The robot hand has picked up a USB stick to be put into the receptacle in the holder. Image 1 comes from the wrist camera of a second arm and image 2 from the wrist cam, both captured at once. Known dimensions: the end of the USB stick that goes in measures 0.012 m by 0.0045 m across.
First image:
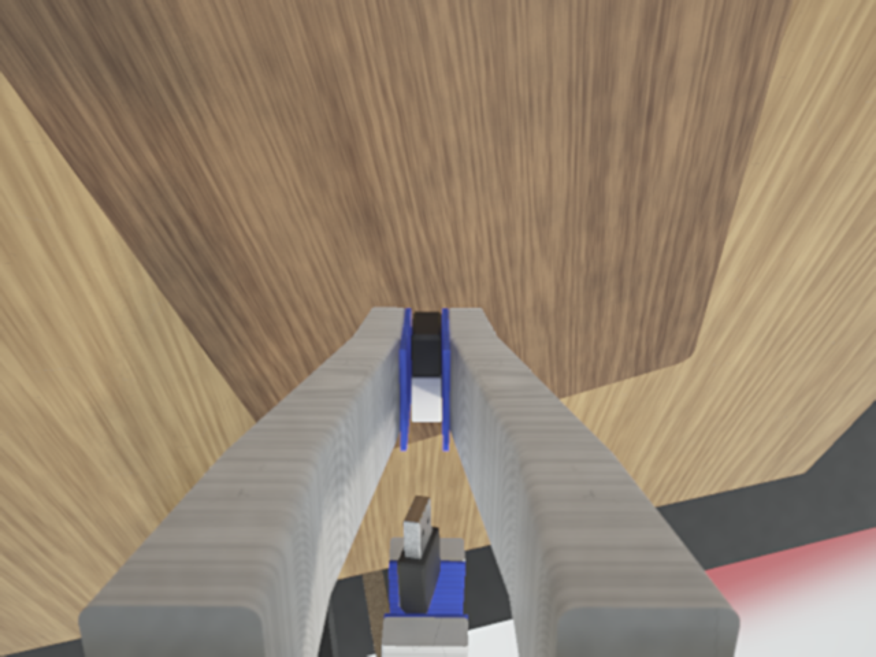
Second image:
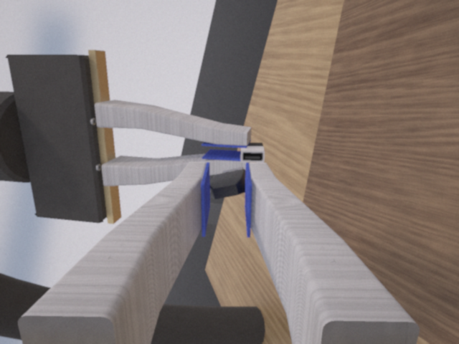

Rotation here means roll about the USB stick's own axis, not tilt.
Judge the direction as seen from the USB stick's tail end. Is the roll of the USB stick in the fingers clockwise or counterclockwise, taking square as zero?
Counterclockwise

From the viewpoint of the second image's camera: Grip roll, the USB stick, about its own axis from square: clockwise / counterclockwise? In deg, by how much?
Counterclockwise, 14 degrees

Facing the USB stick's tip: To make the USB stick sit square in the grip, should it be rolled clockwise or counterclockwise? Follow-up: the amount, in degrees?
Counterclockwise, 14 degrees

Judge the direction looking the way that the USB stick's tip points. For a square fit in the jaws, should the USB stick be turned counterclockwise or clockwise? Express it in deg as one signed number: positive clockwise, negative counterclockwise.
14
